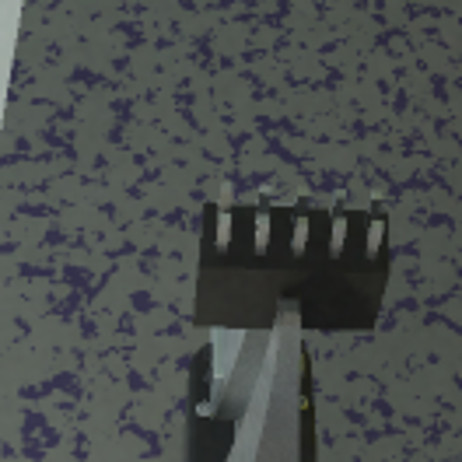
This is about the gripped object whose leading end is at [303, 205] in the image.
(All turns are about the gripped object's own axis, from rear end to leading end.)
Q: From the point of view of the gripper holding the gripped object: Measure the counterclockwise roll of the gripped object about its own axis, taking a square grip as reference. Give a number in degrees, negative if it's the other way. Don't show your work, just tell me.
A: 4
